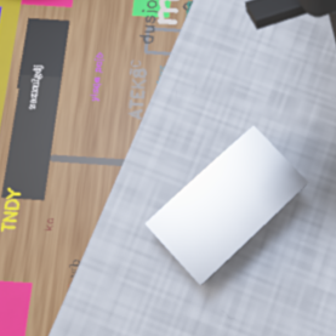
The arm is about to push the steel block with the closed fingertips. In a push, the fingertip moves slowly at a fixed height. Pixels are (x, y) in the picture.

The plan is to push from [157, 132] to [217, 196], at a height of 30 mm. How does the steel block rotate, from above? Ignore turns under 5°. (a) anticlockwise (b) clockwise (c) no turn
c
